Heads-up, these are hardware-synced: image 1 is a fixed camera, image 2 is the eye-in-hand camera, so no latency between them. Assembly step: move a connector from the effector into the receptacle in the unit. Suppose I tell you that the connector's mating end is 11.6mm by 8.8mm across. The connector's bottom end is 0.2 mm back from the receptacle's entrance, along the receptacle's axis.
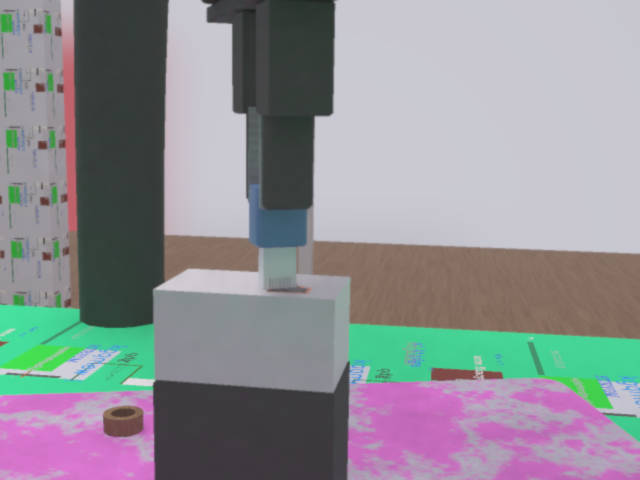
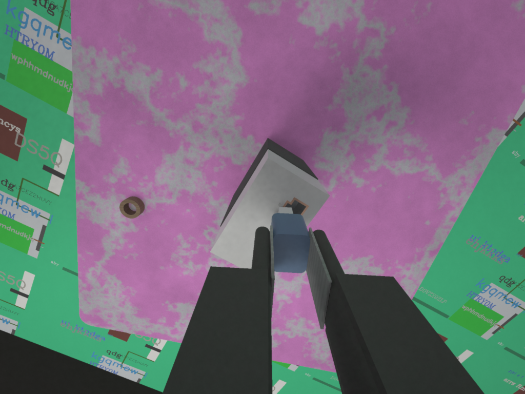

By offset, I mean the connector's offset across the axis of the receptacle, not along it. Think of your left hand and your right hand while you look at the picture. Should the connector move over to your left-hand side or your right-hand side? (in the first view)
It should move over to the right-hand side.

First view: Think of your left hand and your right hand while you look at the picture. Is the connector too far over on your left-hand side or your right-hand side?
It's too far over on the left-hand side.

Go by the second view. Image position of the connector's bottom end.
[284, 217]

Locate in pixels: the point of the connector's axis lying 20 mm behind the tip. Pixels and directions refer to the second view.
[287, 235]

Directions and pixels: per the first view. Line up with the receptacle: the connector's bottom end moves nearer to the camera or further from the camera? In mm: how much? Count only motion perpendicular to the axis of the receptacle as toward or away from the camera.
3.9 mm nearer

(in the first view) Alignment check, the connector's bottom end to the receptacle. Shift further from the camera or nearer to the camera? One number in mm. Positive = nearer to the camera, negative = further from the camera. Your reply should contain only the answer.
+3.9

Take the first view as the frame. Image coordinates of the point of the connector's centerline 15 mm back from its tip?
[277, 244]

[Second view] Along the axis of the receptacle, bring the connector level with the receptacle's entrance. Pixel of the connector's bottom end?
[284, 217]

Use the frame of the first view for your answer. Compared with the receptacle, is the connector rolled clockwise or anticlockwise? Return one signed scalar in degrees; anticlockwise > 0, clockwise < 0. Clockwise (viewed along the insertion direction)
+28

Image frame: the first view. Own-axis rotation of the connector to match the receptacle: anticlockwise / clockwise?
Clockwise

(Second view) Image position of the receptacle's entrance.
[294, 212]

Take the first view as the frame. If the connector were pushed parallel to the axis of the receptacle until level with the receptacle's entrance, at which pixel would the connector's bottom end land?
[277, 287]

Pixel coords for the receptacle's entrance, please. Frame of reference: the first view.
[289, 289]

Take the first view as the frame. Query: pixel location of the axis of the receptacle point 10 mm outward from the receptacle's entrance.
[289, 261]

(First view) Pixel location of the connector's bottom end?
[277, 286]
